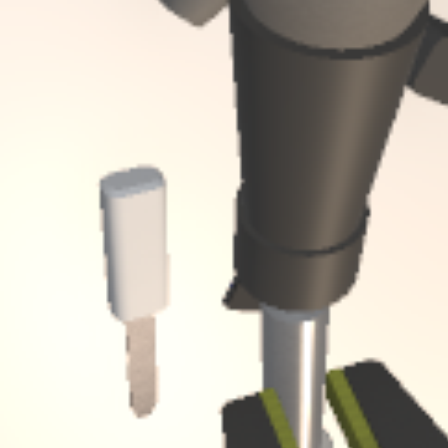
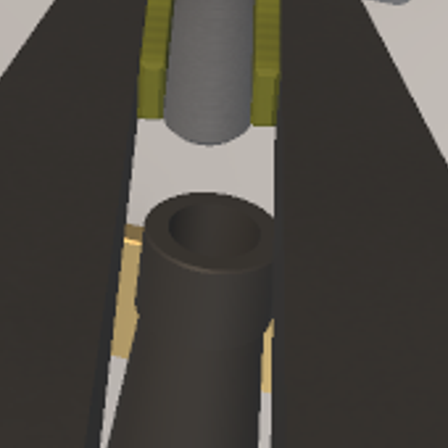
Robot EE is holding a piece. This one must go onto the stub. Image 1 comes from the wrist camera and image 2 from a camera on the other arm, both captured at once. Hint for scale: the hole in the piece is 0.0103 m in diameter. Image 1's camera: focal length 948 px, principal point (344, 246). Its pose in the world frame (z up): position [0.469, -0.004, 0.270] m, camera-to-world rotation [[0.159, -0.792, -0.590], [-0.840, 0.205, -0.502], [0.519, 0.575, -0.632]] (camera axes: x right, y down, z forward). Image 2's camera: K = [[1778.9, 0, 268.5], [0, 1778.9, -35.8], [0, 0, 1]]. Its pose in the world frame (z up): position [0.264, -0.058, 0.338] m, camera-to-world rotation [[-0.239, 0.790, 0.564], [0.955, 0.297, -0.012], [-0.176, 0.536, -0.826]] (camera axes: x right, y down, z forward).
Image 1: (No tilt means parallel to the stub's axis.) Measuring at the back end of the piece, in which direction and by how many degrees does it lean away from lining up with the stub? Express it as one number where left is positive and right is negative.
-4.1°

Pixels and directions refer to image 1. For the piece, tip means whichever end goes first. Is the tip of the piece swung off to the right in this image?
No.

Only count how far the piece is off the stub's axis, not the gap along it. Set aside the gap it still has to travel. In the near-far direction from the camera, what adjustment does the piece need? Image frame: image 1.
Move it farther from the camera.

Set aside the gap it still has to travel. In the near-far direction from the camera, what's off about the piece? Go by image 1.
It's too near the camera.

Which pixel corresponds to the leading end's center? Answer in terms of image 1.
(295, 263)

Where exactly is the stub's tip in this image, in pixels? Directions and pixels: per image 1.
(295, 289)

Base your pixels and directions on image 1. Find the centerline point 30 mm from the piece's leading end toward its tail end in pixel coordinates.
(320, 67)

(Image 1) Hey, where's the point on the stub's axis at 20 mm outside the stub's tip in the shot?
(297, 182)

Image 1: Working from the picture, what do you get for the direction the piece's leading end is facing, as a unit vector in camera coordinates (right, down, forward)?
[-0.12, 0.66, 0.74]

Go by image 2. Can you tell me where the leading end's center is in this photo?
(214, 230)

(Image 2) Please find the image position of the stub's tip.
(206, 127)

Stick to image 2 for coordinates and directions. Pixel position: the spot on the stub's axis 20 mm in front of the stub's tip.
(197, 276)

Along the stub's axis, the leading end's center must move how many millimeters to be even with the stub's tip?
10.5 mm

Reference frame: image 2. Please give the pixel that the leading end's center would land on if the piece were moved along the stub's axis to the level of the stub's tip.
(219, 149)

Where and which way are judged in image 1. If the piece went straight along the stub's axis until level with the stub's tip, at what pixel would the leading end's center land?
(294, 315)
